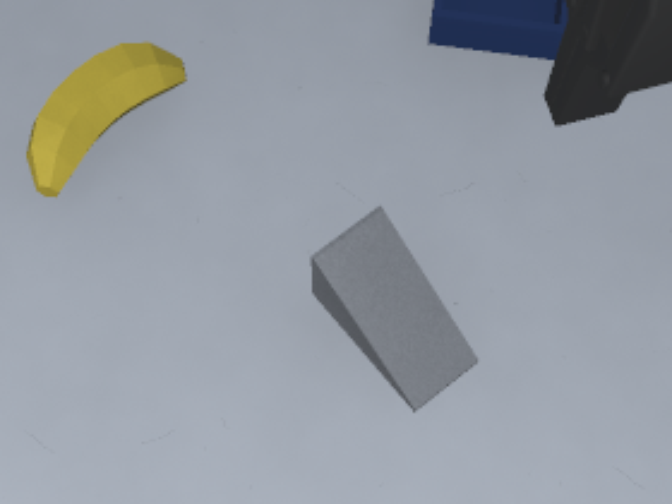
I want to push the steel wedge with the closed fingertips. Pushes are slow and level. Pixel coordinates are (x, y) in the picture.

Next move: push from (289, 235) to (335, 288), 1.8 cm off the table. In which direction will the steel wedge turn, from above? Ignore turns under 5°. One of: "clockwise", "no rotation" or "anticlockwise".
anticlockwise
